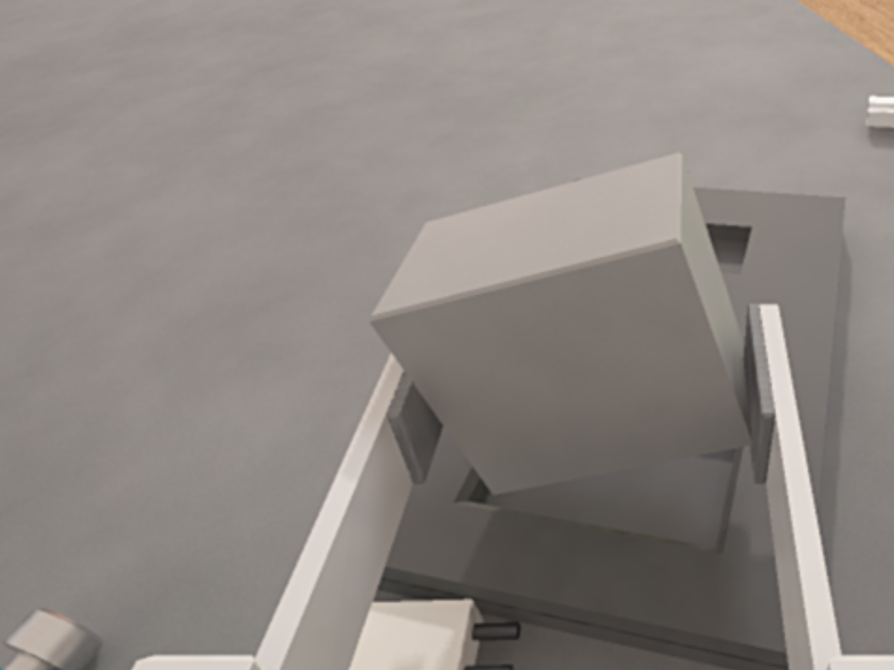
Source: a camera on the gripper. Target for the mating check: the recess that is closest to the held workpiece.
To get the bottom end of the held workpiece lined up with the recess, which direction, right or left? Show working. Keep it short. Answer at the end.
Lower end at [625, 414], recess at [608, 452]
Gap along the axis ≈ 16.3 mm
Pushed straight in, it lands at [633, 459]
Its miss has a component of 23.6 px right
Scale that way ≈ 4.39 px/mm
Offset = 23.6 / 4.39 = 5.4 mm
Answer: Left
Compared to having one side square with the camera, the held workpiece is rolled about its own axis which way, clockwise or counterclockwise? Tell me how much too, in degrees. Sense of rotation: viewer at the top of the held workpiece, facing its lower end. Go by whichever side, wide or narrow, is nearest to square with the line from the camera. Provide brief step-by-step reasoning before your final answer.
Across its lower end, its midline runs from [513, 437] to [744, 389]
Square to the camera, that would run from [512, 473] to [732, 358]
So it's rolled about 23° clockwise
Answer: Clockwise, 23°
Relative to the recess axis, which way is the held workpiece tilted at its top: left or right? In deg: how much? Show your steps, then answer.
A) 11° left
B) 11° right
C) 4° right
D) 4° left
Lower end at [625, 414]
30 mm back along its center line: [572, 307]
If it were straight, that would be at [605, 312]
The difference has a component of 31.5 px left
At about 5.38 px/mm, that's 31.5 / 5.38 = 5.9 mm
Its top leans asin(5.9 / 30) = 11° that way, so its lower end points right
Answer: A
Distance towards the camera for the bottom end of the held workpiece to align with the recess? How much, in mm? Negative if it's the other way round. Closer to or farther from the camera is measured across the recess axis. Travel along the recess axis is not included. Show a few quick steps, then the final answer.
Lower end at [625, 414], recess at [608, 452]
Gap along the axis ≈ 16.3 mm
Pushed straight in, it lands at [633, 459]
Its miss has a component of 12.0 px closer to the camera
Scale that way ≈ 3.62 px/mm
Offset = 12.0 / 3.62 = 3.3 mm
Answer: -3.3
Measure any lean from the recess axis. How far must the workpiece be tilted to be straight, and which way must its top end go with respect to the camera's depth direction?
8 degrees, top end toward the camera
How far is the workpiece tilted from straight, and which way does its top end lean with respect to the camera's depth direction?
8 degrees, top end away from the camera
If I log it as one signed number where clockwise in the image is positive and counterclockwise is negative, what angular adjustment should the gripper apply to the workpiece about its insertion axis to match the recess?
14°
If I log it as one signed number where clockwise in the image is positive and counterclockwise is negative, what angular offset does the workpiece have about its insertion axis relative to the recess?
-14°
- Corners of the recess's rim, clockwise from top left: [524, 381], [741, 412], [715, 542], [465, 496]
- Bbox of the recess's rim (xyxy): [465, 381, 741, 542]
